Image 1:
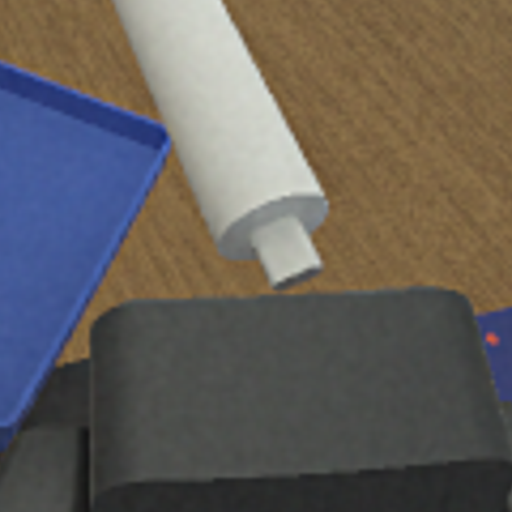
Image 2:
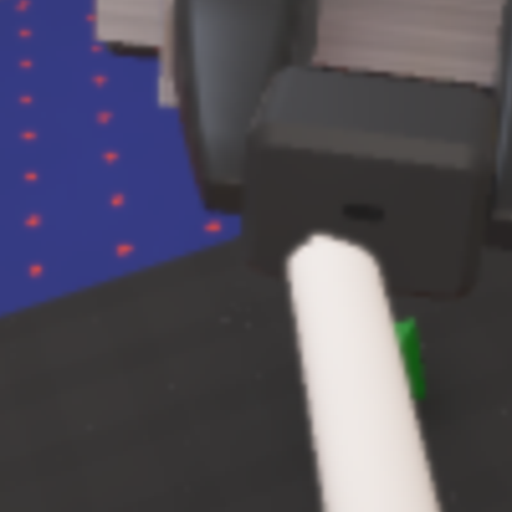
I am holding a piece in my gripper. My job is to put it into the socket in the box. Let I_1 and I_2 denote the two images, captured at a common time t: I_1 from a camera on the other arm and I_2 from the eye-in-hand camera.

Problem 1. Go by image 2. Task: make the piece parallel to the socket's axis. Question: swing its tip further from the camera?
no

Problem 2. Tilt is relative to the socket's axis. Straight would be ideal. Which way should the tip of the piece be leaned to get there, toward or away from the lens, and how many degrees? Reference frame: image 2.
Toward the lens, 3°

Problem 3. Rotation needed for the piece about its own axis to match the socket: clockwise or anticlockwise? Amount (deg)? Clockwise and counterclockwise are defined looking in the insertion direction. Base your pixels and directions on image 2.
Can't tell exactly from this view: somewhere between 2 deg anticlockwise and 32 deg anticlockwise. A closer look or another angle would help.

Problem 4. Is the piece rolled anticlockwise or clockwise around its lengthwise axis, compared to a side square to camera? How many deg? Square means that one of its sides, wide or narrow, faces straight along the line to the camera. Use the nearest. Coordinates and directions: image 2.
Unclear from this view: probably between 60 deg clockwise and 25 deg clockwise. I'd look again from closer, or from another side.

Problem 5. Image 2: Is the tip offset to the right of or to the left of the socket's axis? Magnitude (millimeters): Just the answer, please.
left, 2.8 mm

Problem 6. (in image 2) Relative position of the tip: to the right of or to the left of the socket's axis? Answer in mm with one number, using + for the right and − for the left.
-2.8

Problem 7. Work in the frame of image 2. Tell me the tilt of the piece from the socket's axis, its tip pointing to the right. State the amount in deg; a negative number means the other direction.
-13
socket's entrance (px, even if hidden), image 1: [272, 352]
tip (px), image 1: [298, 278]
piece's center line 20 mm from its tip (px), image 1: [217, 110]
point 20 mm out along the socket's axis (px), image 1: [246, 164]
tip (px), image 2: [328, 245]
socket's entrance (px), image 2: [363, 212]
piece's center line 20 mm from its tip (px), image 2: [350, 354]
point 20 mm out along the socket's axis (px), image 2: [339, 315]
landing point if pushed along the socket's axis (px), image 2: [337, 211]
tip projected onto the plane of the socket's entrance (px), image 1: [309, 351]
